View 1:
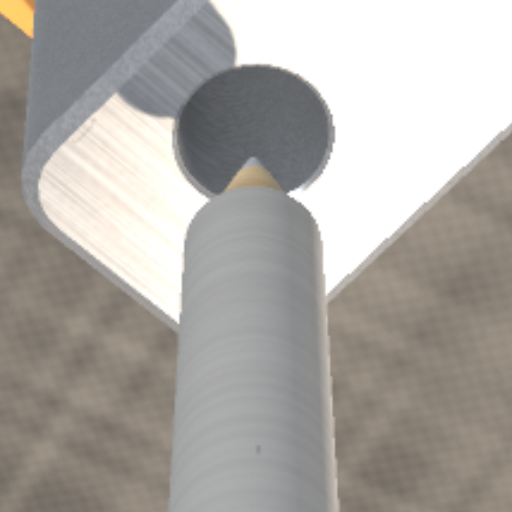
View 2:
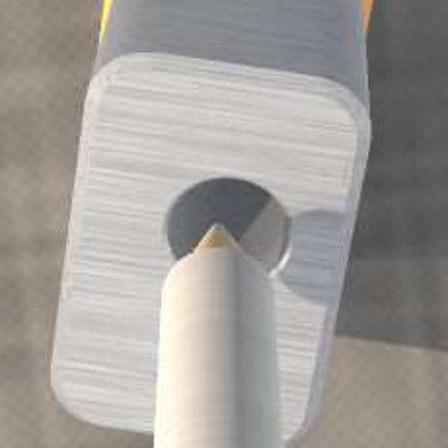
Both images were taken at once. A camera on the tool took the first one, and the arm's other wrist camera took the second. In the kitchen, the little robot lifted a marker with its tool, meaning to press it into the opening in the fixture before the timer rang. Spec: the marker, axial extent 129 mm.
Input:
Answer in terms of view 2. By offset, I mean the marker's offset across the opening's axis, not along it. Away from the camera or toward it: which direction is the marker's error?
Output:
Toward the camera.

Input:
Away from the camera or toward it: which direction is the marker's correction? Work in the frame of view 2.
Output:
Away from the camera.

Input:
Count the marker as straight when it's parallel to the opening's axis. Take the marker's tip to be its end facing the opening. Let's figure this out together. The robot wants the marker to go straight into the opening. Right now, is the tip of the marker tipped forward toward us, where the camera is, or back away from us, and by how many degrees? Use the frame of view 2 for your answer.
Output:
Back away from us, 2.2 degrees.

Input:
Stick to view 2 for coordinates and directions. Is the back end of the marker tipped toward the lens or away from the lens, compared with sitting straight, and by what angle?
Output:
Toward the lens, 2.2°

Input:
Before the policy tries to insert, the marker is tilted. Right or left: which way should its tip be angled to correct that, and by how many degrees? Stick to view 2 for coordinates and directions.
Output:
Right, 2.8 degrees

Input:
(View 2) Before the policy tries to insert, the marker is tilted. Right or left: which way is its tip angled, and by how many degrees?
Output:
Left, 2.8 degrees

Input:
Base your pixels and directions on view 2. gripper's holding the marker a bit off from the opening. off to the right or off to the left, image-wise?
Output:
to the left

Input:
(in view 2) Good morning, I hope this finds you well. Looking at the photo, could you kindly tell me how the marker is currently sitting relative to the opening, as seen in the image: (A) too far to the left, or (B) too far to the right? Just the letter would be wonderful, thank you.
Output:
A

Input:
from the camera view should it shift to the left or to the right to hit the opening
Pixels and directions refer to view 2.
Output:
to the right
